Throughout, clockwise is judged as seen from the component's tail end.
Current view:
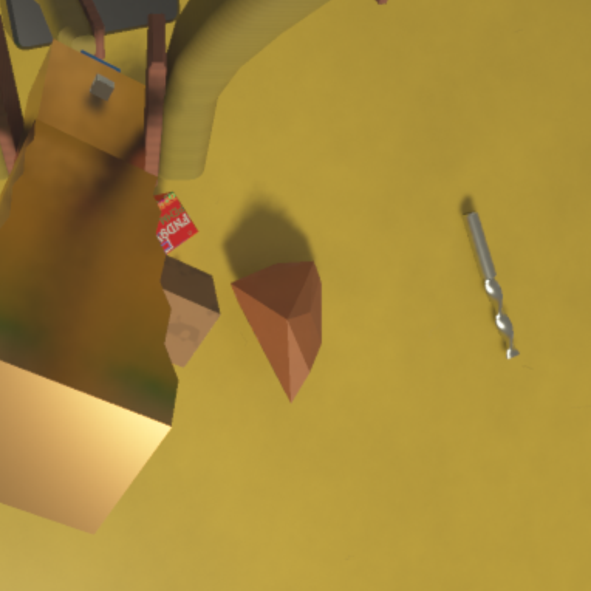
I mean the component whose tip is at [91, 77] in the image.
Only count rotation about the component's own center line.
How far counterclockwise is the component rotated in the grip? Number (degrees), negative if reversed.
-27.0
